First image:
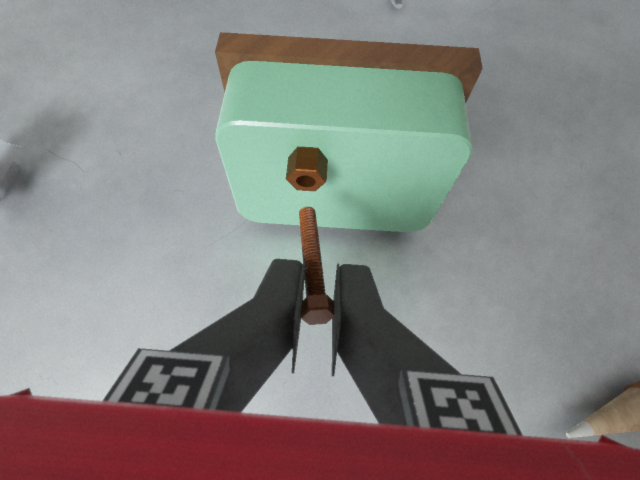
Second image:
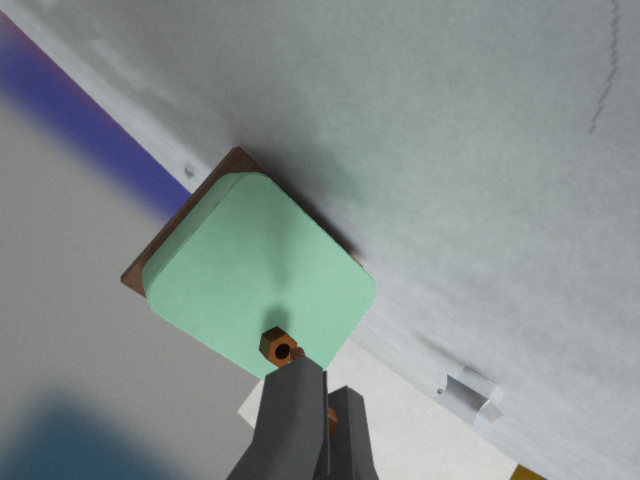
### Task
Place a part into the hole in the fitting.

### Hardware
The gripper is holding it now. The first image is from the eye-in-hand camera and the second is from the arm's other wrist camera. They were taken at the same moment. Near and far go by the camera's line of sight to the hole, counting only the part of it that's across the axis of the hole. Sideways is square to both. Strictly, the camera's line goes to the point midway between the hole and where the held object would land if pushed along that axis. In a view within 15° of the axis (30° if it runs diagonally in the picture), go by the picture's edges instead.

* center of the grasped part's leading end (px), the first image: (307, 211)
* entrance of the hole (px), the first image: (305, 181)
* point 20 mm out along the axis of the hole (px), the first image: (301, 231)
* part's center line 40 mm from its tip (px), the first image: (317, 313)
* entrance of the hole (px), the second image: (282, 351)
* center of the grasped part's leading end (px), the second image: (296, 352)
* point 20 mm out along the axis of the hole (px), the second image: (304, 373)
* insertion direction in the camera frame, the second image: [-0.46, -0.15, 0.87]
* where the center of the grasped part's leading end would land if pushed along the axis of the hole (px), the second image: (286, 342)
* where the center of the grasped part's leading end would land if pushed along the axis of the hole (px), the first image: (309, 187)
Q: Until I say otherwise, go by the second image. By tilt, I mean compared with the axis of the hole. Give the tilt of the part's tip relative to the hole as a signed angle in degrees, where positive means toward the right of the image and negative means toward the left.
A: +15°
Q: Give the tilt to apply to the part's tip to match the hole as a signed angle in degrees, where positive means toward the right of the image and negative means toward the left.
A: -15°
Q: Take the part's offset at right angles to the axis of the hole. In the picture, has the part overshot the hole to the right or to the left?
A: It has overshot to the right.
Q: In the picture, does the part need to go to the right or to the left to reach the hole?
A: It needs to go to the left.
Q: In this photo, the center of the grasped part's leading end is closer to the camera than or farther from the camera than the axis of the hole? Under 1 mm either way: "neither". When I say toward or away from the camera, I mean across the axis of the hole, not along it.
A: closer
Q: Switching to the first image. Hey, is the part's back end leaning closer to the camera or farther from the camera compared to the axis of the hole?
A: closer
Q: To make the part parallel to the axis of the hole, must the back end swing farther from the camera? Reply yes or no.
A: yes
